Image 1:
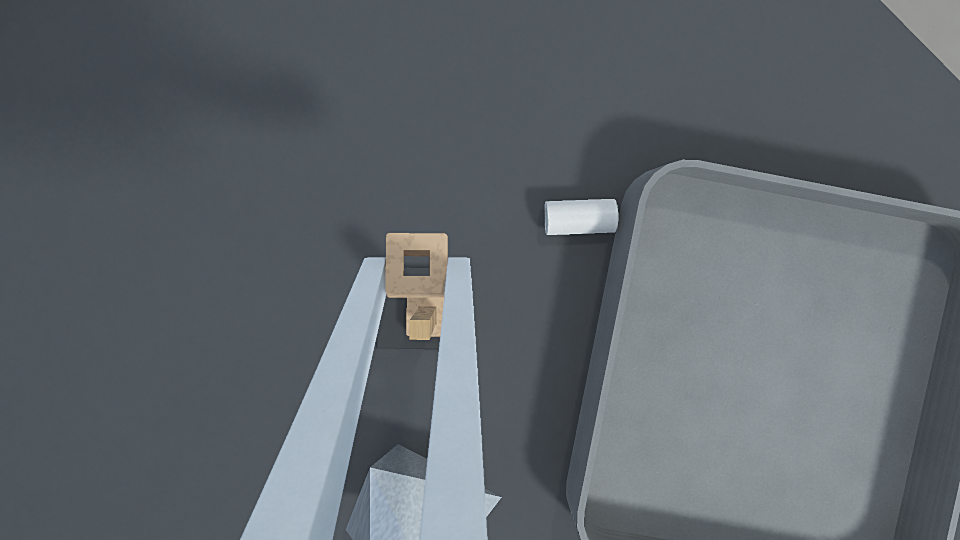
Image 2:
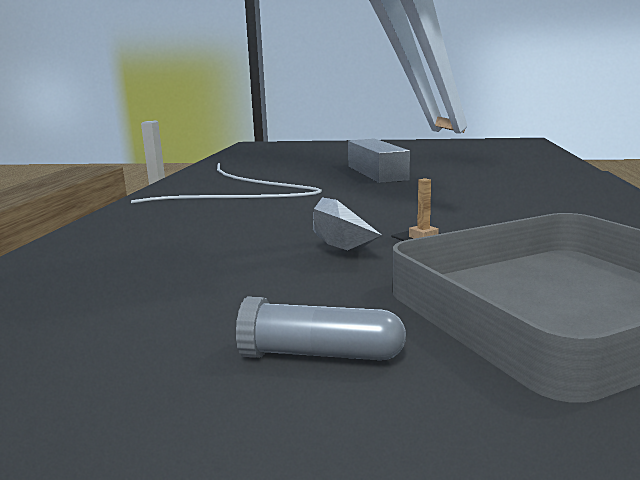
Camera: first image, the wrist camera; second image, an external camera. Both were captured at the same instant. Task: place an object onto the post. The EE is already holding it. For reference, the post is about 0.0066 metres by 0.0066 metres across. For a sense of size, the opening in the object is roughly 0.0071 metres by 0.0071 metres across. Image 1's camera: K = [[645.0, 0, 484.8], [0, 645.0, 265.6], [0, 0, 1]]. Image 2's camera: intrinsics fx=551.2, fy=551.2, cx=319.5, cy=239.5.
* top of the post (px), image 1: (419, 329)
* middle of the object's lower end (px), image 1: (416, 268)
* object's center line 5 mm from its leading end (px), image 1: (416, 264)
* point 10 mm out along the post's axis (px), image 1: (417, 334)
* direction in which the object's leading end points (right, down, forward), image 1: [-0.10, 0.22, 0.97]
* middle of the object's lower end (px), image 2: (449, 129)
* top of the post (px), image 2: (424, 179)
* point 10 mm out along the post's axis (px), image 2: (425, 166)
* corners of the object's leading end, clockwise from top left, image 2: (434, 125), (450, 129), (464, 133), (448, 129)
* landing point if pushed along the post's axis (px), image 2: (447, 175)
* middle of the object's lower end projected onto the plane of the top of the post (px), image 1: (425, 263)
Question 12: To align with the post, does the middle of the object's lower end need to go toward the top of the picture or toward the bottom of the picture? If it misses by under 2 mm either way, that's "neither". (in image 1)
down
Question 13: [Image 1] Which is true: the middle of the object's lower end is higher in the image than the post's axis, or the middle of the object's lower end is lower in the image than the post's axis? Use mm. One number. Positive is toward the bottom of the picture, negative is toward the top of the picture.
-22.2
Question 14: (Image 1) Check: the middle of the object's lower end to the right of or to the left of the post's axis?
right
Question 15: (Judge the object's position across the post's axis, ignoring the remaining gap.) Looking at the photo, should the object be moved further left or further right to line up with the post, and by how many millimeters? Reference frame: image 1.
Further left, 2.2 mm
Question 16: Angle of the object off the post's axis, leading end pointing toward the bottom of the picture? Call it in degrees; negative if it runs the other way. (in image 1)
15.5
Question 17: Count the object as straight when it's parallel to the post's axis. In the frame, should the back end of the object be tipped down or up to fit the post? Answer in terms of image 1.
down
